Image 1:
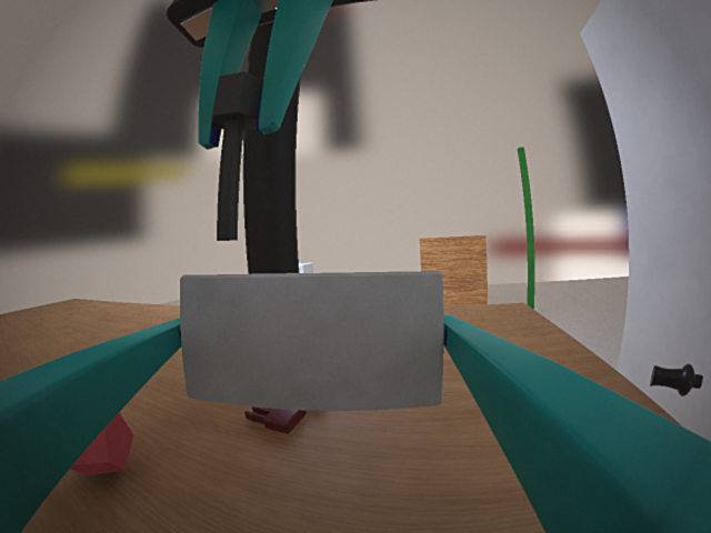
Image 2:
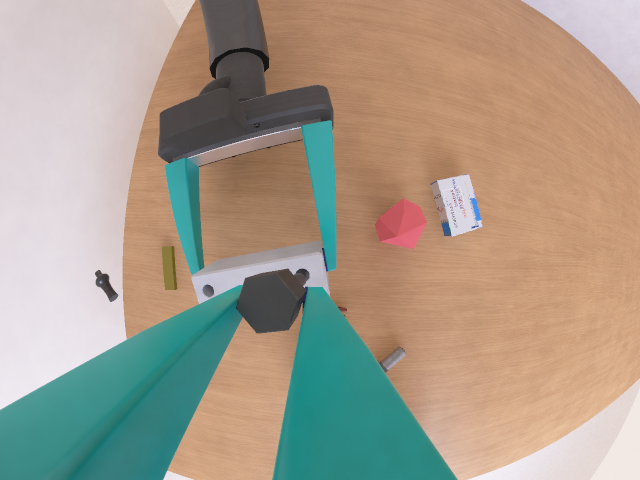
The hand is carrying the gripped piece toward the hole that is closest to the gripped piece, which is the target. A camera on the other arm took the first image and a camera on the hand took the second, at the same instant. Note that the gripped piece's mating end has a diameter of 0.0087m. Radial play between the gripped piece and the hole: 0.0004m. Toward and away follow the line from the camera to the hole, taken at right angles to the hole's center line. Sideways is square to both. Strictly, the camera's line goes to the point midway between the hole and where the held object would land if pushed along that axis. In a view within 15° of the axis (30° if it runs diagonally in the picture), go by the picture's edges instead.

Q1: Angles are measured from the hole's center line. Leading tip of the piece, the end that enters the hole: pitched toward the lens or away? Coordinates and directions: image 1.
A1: Away
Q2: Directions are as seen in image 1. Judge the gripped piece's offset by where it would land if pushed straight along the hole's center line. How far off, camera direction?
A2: 1.8 mm too close to the camera.
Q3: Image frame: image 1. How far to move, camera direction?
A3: 1.8 mm away from the camera.
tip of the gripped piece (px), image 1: [227, 240]
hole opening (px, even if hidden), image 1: [226, 276]
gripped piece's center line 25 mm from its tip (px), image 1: [229, 178]
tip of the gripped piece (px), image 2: [299, 280]
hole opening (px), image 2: [302, 275]
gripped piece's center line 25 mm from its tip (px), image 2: [290, 286]
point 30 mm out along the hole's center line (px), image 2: [298, 291]
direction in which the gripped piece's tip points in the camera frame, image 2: [0.08, 0.02, 1.00]
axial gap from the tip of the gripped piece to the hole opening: 14.4 mm
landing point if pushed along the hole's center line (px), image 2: [300, 273]
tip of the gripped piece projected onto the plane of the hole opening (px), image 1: [226, 276]
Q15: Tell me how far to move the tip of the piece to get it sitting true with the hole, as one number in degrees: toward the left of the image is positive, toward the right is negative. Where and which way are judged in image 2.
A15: 7°
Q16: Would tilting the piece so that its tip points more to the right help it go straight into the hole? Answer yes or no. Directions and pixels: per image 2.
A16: no
